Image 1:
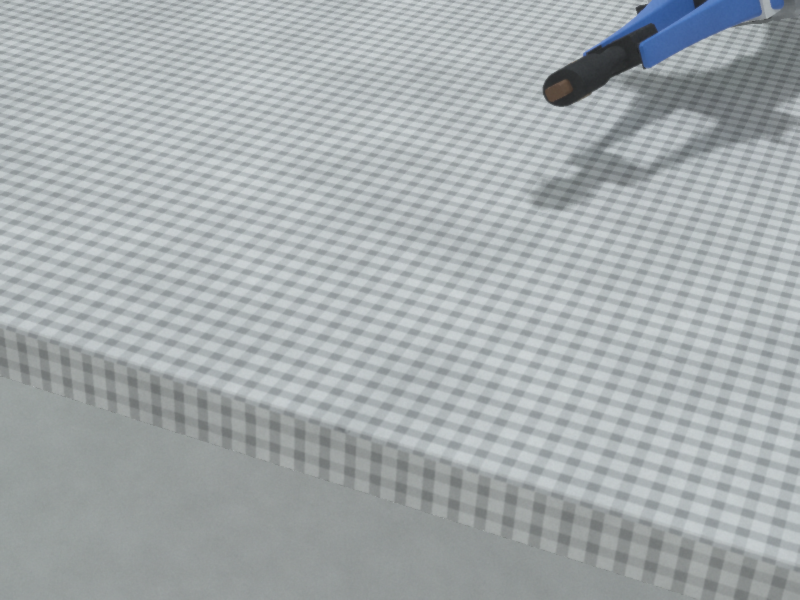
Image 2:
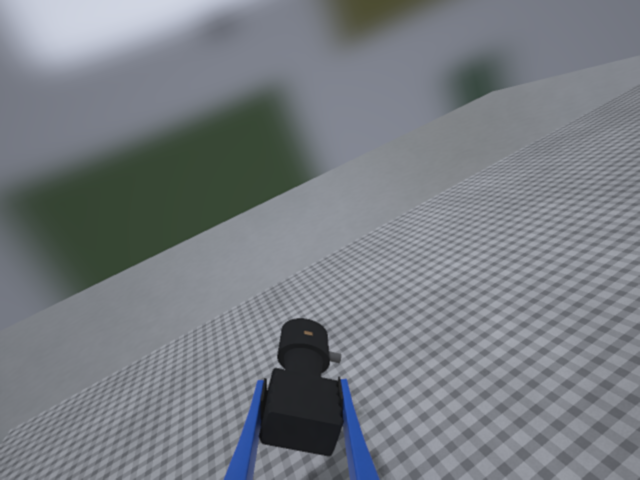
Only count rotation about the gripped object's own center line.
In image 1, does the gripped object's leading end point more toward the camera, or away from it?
Toward

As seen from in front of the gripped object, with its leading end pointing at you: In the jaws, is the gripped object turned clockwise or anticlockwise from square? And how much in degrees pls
Anticlockwise, 14°

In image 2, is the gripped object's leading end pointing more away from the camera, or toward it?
Away

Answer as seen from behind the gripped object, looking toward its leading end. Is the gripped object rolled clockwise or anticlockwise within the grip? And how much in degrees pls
Clockwise, 14°
